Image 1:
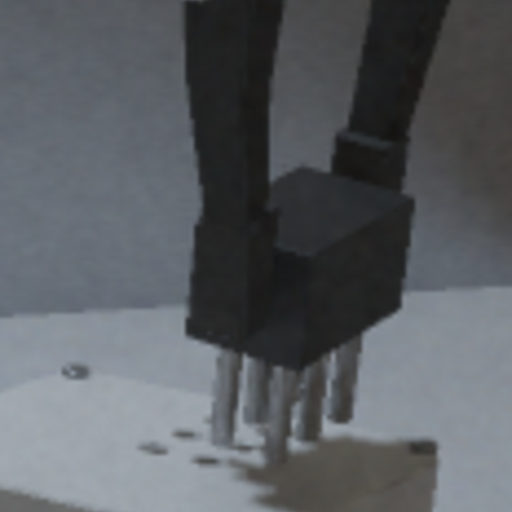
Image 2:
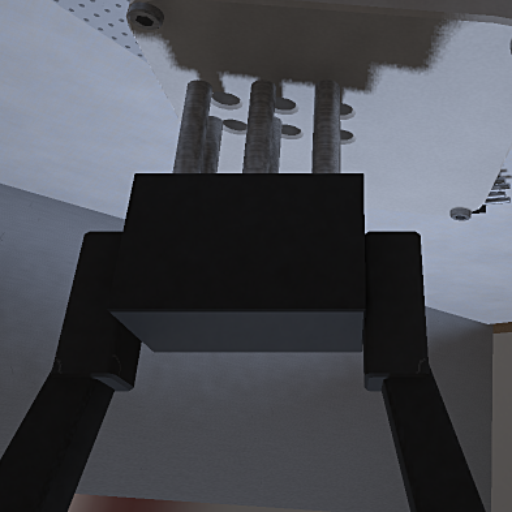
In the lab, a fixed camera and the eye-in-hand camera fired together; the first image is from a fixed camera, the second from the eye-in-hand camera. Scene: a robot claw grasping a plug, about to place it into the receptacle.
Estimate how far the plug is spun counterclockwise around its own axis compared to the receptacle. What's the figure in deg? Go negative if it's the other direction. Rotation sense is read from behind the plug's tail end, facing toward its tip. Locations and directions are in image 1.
-1

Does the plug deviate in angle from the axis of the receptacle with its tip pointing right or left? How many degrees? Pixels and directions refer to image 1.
Left, 1°

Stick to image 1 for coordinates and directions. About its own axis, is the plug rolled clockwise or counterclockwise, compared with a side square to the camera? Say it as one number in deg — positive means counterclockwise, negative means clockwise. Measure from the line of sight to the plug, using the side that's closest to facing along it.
-29

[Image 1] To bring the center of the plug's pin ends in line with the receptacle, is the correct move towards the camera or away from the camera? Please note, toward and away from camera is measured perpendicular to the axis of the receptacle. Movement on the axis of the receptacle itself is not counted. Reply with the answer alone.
Away

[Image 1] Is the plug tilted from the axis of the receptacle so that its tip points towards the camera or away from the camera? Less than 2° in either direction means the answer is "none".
Away

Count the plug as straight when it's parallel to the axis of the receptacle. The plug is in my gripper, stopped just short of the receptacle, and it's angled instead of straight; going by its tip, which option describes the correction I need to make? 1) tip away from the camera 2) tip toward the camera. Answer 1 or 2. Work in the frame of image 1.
2
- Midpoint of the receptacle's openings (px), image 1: (215, 439)
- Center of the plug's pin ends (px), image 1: (280, 430)
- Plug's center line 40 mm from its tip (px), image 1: (304, 230)
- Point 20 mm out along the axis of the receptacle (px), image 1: (223, 338)
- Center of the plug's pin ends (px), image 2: (267, 105)
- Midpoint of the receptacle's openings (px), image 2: (284, 119)
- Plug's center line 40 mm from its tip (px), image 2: (250, 307)
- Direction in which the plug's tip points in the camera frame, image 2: [0.00, -0.85, 0.53]
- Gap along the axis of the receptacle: 4 mm
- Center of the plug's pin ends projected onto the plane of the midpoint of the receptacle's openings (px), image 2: (270, 86)
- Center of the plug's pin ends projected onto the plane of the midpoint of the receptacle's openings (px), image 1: (278, 451)

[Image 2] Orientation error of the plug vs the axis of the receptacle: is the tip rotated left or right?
Left

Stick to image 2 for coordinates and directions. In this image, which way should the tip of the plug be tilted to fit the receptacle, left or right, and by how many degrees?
Right, 5 degrees
